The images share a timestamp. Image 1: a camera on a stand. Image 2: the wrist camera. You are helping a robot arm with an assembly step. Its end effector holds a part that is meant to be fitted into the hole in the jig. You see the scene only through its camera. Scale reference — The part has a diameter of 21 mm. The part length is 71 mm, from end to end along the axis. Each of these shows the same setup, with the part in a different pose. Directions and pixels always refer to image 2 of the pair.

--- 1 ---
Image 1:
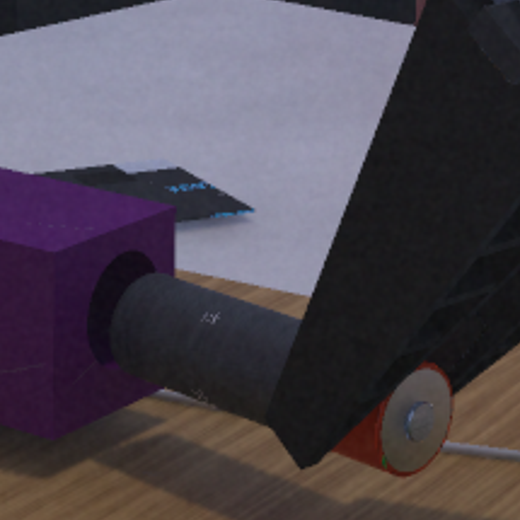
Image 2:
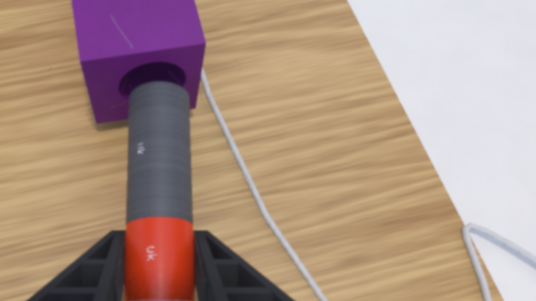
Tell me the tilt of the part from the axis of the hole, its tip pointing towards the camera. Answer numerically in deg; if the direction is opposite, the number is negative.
-1.3

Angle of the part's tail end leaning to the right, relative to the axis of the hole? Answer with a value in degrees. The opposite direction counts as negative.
-10.0

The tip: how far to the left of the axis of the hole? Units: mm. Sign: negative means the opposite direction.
-1.3
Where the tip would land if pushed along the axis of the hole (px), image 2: (157, 87)

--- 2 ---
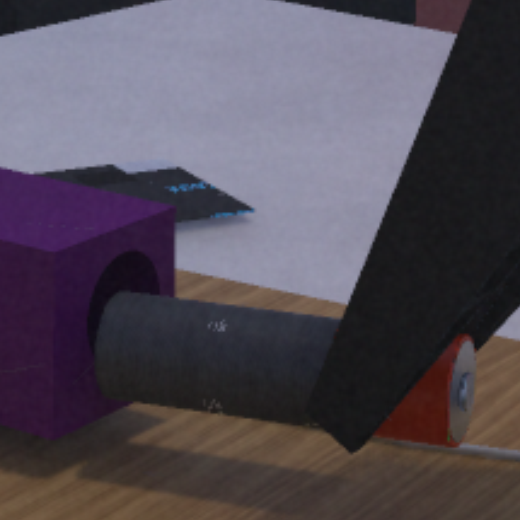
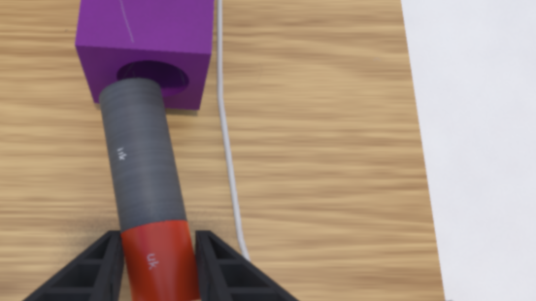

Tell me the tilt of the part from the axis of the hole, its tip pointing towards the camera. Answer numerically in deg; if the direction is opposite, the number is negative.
-2.1

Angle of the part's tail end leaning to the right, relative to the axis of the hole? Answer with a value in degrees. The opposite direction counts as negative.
14.5

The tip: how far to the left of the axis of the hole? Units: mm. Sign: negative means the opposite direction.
7.1
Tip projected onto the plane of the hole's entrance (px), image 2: (130, 85)

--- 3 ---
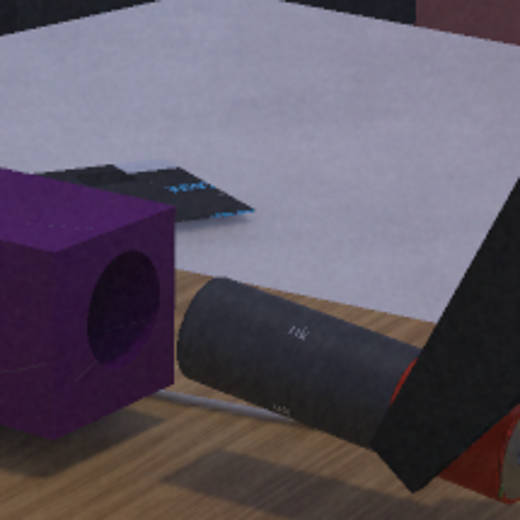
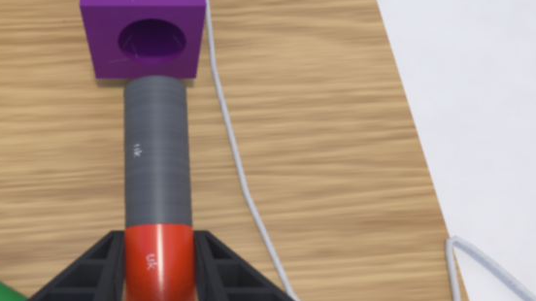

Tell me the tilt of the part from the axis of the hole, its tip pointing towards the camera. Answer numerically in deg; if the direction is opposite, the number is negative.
6.8

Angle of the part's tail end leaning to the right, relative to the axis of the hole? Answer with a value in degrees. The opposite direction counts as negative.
1.6

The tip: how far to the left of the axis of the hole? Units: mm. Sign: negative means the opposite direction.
-1.1
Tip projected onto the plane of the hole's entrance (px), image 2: (155, 43)
